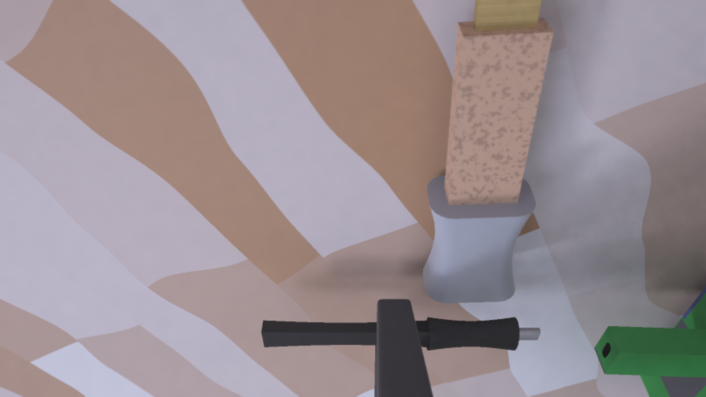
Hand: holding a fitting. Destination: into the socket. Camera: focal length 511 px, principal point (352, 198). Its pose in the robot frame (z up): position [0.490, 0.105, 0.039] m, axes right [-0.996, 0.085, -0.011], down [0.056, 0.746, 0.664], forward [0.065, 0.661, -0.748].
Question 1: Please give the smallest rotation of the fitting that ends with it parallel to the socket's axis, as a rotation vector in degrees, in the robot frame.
[0, 1, -2]
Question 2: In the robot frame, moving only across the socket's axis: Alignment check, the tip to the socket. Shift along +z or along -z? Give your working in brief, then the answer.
Move toward the bottom of the picture ≈ 3.0 mm, along [0.07, 0.55, 0.83]
Move to the far side ≈ 0.3 mm, along [0.11, 0.83, -0.55]
z: 3.0 × 0.83 + 0.3 × -0.55 = 2.3 mm
Answer: +z
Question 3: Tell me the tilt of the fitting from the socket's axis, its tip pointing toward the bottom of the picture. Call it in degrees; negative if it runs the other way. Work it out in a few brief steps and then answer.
Tip at (538, 333)
50 mm back along its center line: (315, 333)
If it were straight, that would be at (315, 326)
The difference has a component of 7.4 px toward the bottom of the picture
At about 4.63 px/mm, that's 7.4 / 4.63 = 1.6 mm
Its rear end leans asin(1.6 / 50) = 2° that way, so its tip points toward the top of the picture
Answer: -2
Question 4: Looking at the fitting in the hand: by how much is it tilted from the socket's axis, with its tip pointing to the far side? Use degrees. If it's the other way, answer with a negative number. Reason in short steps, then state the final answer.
If it were straight, the fitting would be seen about 69° from end-on
It's seen about 71° from end-on
Its rear end leans 71 - 69 = 2° to the far side, so its tip points to the near side
Answer: -2
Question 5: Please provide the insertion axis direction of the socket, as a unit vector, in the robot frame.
[-0.99, 0.13, 0.00]
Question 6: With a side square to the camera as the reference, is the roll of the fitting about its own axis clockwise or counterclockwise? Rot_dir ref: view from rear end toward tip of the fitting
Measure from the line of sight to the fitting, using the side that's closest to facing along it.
counterclockwise
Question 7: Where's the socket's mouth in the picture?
(606, 350)
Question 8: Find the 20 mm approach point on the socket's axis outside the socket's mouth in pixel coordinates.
(517, 347)
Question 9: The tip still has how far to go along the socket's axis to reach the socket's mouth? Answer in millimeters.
15.2 mm
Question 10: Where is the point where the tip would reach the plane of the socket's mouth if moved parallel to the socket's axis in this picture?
(605, 336)
